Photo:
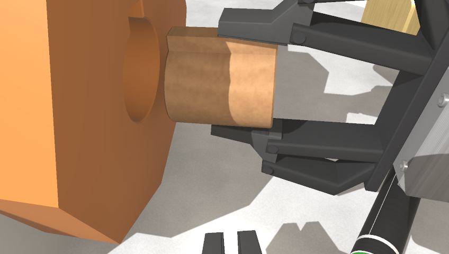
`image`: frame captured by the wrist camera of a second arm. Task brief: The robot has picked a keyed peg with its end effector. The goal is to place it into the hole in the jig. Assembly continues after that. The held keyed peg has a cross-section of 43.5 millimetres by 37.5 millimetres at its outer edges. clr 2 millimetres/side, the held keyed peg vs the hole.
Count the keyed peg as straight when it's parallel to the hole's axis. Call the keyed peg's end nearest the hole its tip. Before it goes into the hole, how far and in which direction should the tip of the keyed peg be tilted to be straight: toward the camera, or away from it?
2° toward the camera
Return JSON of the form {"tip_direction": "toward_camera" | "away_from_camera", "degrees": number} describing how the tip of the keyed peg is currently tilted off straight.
{"tip_direction": "away_from_camera", "degrees": 2}
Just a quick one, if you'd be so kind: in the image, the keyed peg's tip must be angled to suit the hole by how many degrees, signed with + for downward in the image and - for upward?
-3°
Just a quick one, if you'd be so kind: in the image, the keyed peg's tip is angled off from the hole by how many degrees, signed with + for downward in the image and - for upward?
+3°
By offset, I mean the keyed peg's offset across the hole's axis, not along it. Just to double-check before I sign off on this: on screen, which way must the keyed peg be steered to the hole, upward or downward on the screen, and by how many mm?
Upward, 3 mm
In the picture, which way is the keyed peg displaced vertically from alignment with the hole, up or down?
Down
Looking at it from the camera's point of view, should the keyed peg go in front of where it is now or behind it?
front
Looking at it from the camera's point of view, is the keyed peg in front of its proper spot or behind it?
behind
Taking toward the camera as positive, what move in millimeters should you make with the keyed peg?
21 mm
